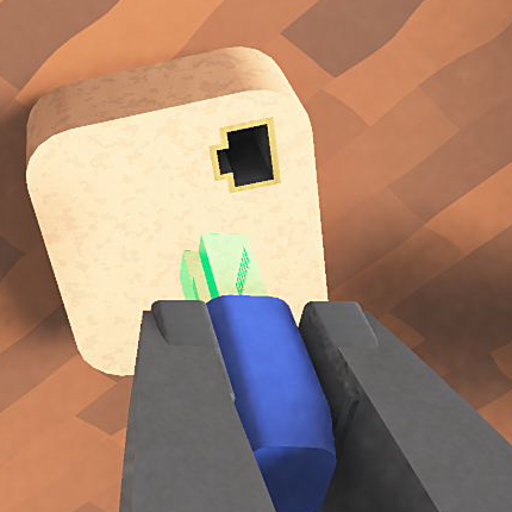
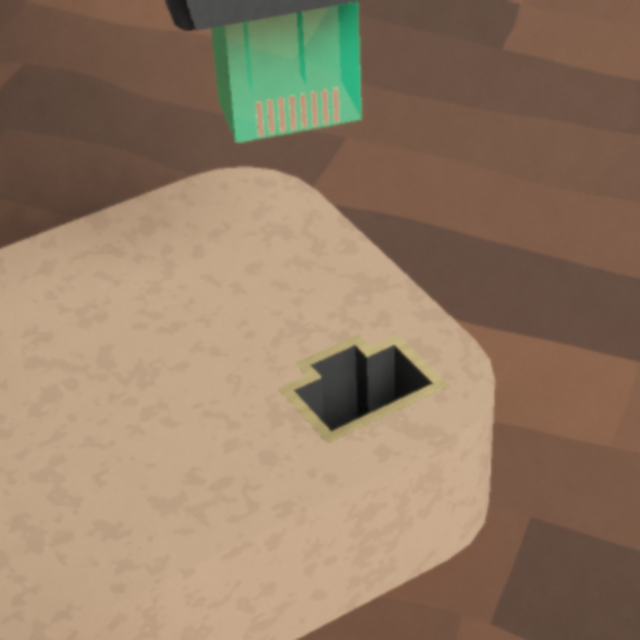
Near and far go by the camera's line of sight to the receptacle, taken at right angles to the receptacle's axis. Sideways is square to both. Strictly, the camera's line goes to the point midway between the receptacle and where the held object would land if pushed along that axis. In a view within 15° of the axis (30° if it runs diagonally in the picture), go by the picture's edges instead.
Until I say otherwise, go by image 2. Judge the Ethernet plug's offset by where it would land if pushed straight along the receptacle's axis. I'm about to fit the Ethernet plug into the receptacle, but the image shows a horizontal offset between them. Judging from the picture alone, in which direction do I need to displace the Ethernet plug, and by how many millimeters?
Right, 5.7 mm.
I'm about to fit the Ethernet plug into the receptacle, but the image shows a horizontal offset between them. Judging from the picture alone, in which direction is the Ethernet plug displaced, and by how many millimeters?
Left, 5.7 mm.
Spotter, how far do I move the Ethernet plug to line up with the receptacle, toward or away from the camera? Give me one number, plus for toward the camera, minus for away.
+9.3 mm
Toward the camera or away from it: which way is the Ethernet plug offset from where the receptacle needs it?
Away
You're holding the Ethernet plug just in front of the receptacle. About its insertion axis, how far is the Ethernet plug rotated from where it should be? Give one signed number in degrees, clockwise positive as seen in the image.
+16.1°
